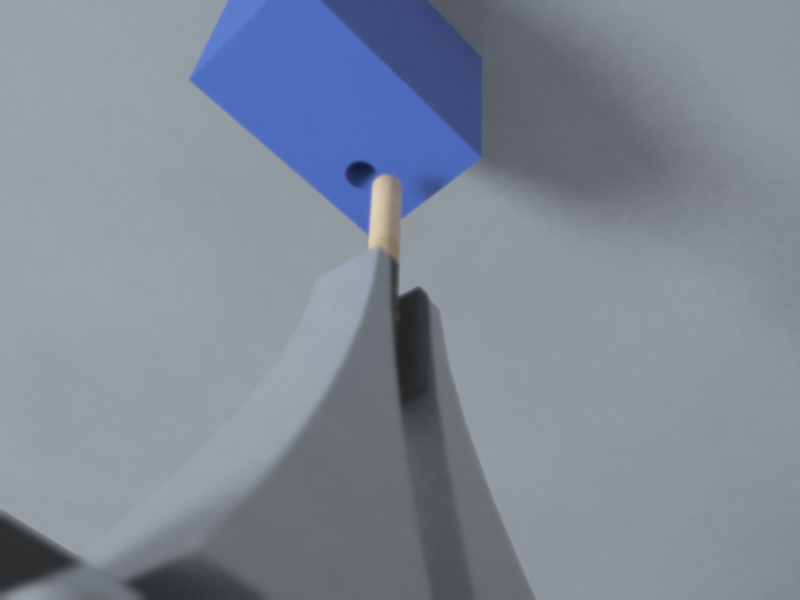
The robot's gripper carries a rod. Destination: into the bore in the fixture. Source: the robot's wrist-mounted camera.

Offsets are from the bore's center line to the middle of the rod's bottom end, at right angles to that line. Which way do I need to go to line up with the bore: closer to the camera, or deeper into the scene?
Deeper into the scene.
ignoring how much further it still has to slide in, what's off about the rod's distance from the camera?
it's too close
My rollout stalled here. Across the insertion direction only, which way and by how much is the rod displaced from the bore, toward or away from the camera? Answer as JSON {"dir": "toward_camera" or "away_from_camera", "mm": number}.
{"dir": "toward_camera", "mm": 1.9}
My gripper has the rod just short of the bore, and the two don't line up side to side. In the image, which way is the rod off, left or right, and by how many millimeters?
Right, 4.5 mm
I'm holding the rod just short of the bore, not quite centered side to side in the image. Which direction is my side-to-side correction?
Leftward.
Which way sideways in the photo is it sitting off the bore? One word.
right
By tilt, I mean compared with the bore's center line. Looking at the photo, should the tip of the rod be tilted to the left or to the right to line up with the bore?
To the right.
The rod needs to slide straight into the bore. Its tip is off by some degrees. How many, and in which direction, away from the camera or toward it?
3 degrees, toward the camera.
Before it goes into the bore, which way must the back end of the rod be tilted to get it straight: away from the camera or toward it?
The back end must be tilted 3° toward the camera.
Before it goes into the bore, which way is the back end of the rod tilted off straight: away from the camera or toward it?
The back end is tilted 3° away from the camera.
